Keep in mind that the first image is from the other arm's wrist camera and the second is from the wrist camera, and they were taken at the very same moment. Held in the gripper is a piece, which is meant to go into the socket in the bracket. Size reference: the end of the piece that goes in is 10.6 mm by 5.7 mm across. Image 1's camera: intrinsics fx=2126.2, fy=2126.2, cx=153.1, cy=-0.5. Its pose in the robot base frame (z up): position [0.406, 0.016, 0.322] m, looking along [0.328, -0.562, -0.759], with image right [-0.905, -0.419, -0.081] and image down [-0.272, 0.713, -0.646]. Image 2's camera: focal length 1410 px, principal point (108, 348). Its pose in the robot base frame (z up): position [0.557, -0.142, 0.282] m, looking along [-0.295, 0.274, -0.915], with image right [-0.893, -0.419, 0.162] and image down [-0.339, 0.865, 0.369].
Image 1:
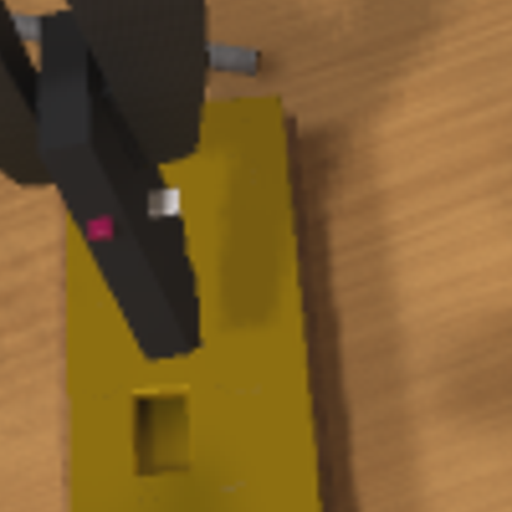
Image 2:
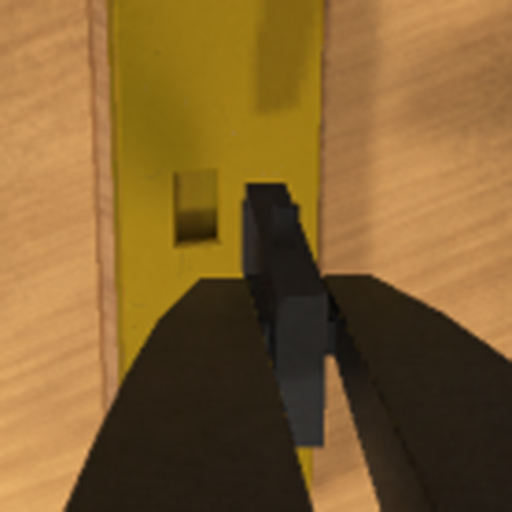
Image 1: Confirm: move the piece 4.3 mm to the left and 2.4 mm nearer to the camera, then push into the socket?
No. Swing the piece's tail end 10° to the right, pivoting on its tip. Then make that move, and slide it straight in.
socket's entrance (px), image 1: (162, 429)
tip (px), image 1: (178, 317)
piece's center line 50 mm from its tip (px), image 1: (68, 88)
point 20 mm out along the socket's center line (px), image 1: (150, 353)
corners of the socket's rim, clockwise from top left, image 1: (134, 392), (186, 388), (190, 468), (137, 472)
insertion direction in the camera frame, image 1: [0.08, 0.65, 0.76]
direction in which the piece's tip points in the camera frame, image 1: [0.25, 0.62, 0.74]
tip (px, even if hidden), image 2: (260, 232)
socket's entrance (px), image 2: (198, 208)
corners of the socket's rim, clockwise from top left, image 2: (176, 174), (219, 171), (219, 241), (177, 245)
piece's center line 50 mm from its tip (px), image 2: (298, 366)
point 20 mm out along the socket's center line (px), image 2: (227, 245)
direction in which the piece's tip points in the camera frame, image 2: [0.01, -0.38, 0.92]
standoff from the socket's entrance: 23.7 mm
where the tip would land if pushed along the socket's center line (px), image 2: (222, 190)
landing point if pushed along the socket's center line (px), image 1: (191, 409)
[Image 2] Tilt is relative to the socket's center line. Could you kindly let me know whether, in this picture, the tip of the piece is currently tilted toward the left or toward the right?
The tip is tilted toward the right.
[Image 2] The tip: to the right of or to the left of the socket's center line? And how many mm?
right, 4.0 mm
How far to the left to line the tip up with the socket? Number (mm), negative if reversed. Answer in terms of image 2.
4.0
